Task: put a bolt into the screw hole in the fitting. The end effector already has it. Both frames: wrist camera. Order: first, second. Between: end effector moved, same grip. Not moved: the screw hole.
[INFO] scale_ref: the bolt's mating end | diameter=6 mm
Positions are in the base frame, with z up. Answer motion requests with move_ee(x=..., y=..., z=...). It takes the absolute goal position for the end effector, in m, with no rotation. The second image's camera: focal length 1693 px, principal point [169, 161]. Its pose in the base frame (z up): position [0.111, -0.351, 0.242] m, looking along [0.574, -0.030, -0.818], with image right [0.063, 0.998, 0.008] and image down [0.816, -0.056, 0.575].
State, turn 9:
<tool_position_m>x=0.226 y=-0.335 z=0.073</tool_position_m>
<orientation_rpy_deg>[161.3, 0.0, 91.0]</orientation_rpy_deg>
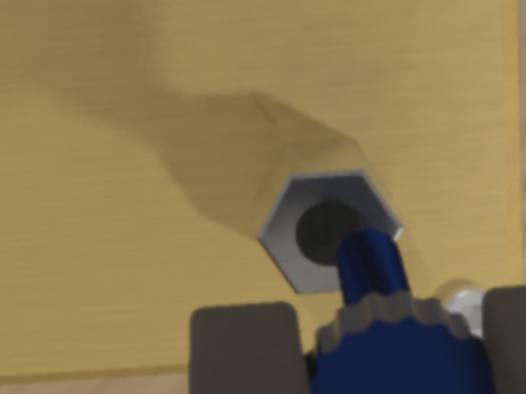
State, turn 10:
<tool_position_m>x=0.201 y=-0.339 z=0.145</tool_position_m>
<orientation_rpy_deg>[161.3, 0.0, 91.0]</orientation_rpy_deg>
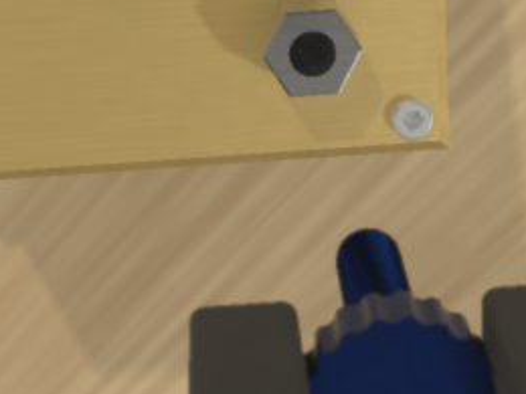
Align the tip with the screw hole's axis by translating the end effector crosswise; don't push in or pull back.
move_ee(x=0.200, y=-0.339, z=0.145)
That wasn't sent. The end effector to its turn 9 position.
move_ee(x=0.226, y=-0.335, z=0.073)
